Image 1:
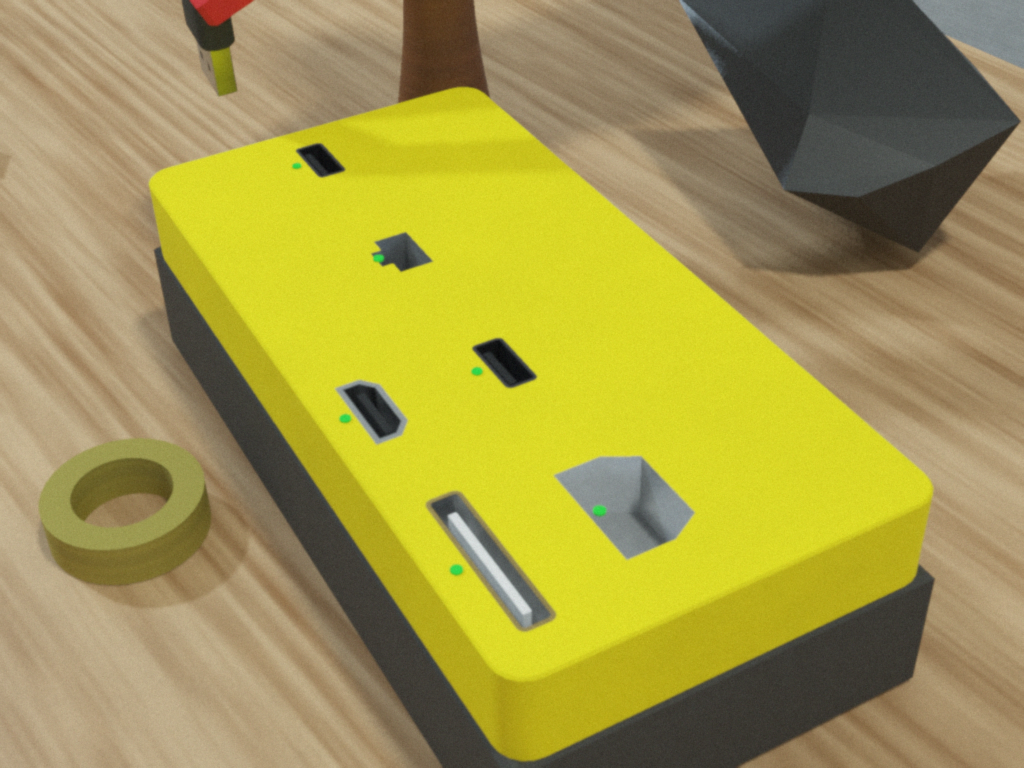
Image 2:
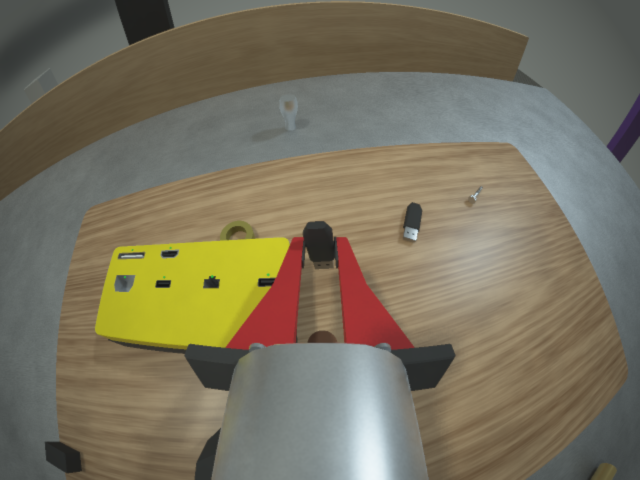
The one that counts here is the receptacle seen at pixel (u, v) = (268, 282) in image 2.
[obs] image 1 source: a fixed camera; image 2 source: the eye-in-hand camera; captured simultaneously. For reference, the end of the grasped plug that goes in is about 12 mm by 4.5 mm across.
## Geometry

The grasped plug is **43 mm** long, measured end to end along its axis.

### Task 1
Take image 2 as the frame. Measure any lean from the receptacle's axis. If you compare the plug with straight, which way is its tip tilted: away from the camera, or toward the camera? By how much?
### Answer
Toward the camera, 4 degrees
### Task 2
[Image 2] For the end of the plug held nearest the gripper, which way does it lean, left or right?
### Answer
left
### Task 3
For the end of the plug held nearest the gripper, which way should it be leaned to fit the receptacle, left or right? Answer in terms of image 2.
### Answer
right
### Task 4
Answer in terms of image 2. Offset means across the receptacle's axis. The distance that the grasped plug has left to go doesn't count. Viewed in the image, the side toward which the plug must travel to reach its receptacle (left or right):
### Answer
Left
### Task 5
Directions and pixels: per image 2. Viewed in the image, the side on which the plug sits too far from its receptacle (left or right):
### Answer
Right
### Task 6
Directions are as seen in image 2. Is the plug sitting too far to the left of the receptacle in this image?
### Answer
No
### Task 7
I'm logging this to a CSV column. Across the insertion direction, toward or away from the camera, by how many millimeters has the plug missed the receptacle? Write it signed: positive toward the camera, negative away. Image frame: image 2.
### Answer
-1.2
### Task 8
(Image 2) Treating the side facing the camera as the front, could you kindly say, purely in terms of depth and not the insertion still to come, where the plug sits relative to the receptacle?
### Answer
Behind it
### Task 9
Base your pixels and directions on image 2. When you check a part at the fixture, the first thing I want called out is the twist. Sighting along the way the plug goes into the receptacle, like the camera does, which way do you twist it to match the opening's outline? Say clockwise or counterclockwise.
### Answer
counterclockwise
